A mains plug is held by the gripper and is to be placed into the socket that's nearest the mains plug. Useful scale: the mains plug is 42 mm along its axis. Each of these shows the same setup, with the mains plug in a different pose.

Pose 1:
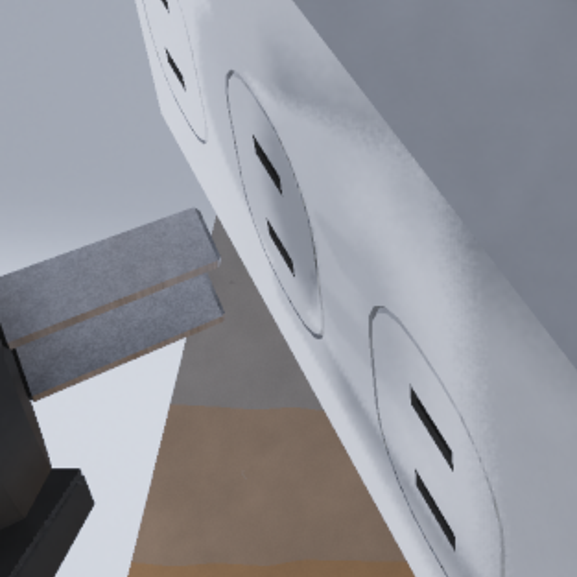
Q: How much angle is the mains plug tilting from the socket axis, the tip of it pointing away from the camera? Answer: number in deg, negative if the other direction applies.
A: 0

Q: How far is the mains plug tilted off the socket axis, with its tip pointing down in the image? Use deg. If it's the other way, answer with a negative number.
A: 0

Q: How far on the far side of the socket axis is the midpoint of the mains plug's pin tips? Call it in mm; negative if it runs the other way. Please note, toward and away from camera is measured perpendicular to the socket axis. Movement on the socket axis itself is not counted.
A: -3.7

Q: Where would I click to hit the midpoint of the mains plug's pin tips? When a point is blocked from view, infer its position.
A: (213, 265)

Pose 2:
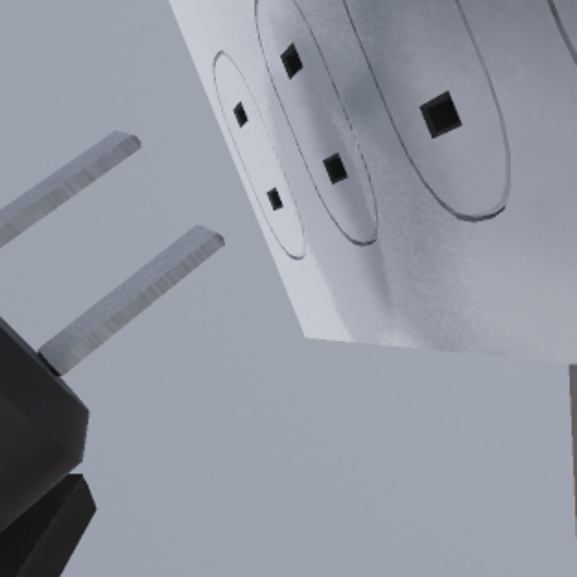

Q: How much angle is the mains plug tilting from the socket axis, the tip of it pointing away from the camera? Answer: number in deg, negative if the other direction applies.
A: 2

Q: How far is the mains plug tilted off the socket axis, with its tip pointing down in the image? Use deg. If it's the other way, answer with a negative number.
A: -19

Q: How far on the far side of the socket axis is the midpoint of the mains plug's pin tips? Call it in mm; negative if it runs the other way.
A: -1.5

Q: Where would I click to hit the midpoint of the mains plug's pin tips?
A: (173, 185)

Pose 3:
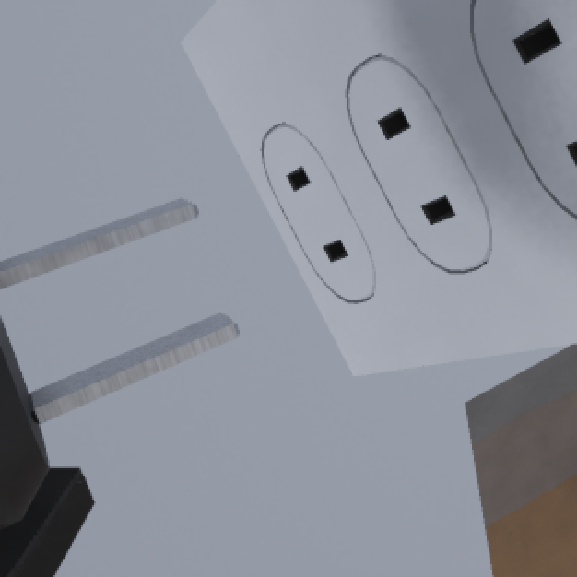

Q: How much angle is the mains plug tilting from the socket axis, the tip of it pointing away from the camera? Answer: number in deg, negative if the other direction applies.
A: -9

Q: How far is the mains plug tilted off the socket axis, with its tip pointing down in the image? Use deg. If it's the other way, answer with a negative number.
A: 6

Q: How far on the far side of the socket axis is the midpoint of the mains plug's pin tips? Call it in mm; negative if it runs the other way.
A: -12.7

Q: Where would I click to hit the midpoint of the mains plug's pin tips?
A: (213, 265)
